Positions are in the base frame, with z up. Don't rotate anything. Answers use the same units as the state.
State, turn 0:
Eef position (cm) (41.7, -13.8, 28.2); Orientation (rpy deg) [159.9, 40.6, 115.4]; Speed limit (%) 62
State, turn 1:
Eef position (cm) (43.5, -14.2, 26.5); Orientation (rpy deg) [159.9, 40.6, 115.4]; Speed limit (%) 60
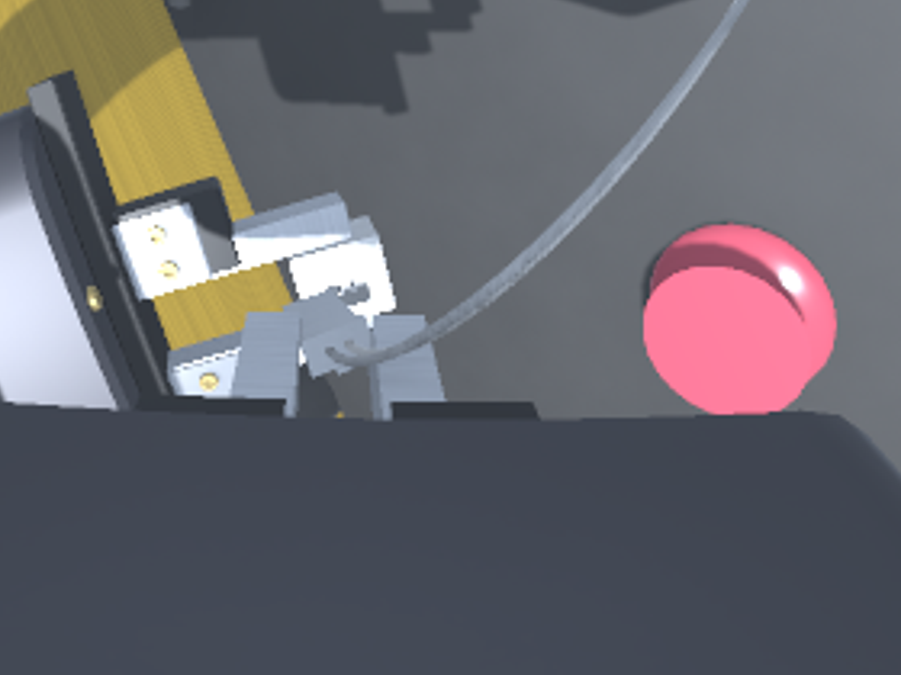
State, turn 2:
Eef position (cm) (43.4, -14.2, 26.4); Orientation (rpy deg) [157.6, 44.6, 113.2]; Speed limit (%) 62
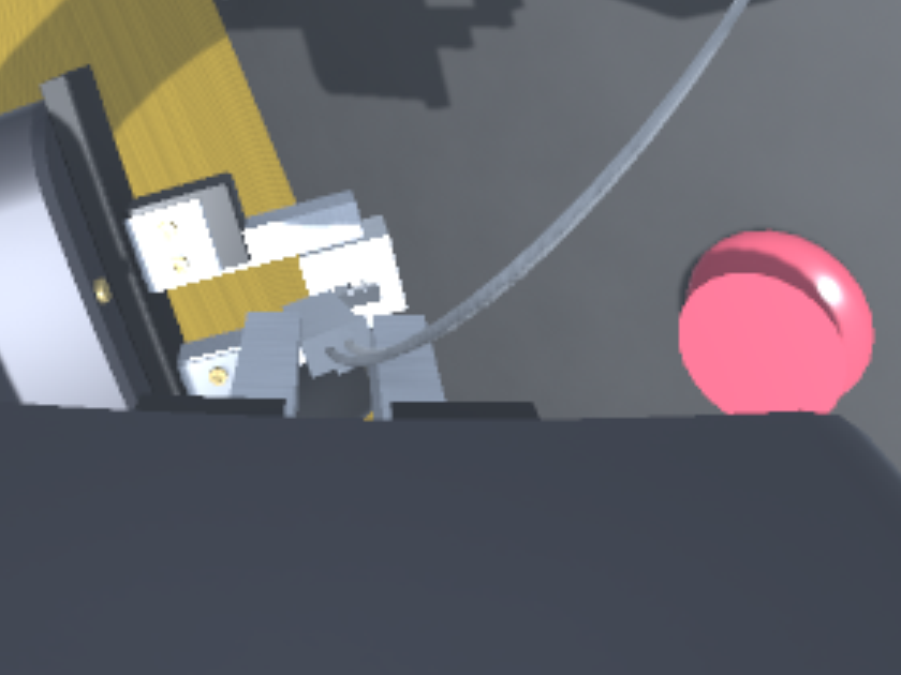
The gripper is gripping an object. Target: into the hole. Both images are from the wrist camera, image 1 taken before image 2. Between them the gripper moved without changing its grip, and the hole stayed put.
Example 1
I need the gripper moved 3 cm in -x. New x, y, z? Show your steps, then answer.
Now at (43.4, -14.2, 26.4)
Move by (-3.0, 0.0, 0.0)
x: 43.4 - 3.0 = 40.4
y: -14.2 + 0.0 = -14.2
z: 26.4 + 0.0 = 26.4
=> (40.4, -14.2, 26.4)
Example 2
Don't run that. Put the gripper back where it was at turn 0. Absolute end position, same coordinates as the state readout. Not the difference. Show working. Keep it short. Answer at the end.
Now at (43.4, -14.2, 26.4)
Move by (-1.7, 0.4, 1.8)
x: 43.4 - 1.7 = 41.7
y: -14.2 + 0.4 = -13.8
z: 26.4 + 1.8 = 28.2
=> (41.7, -13.8, 28.2)
